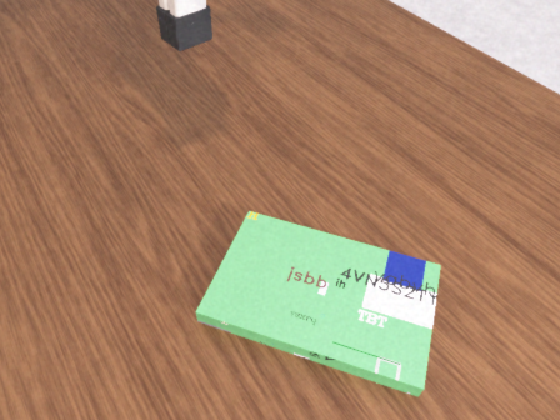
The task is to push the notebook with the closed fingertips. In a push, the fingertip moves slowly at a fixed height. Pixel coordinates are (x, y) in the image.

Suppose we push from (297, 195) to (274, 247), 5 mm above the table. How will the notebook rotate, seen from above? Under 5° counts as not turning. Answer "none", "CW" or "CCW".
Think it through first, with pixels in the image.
In the image, it goes mostly down.
The center of mass is at (323, 292).
The push's line passes left of the center of mass.
Pushing down, left of the center of mass, turns it counterclockwise.
Answer: CCW
